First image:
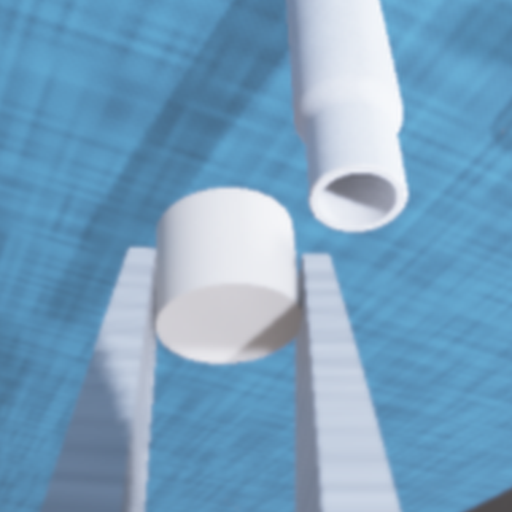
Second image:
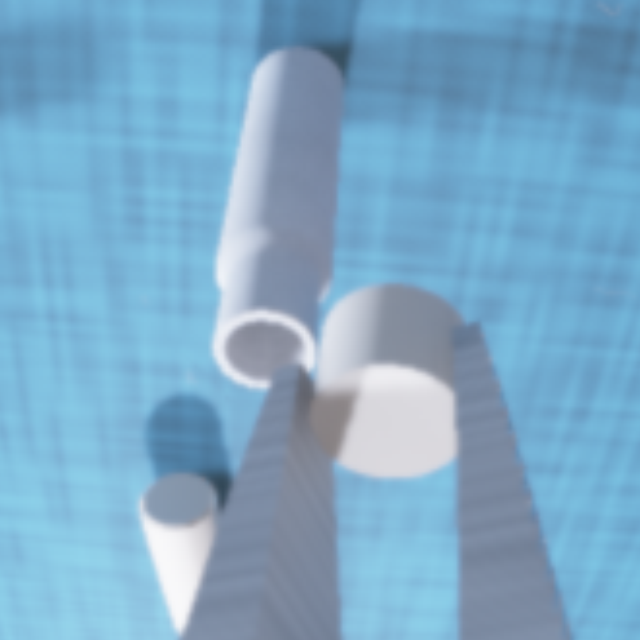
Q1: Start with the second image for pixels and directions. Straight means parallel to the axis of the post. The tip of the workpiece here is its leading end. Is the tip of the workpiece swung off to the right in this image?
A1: Yes.

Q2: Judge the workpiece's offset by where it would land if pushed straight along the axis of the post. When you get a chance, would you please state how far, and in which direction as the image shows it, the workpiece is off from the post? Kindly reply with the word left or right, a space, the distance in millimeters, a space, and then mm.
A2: right 17.4 mm

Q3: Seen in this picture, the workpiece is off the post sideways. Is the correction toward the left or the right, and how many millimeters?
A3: Toward the left, 17.4 mm

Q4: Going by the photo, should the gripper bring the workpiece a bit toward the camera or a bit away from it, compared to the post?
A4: A bit away from the camera, 8.4 mm.
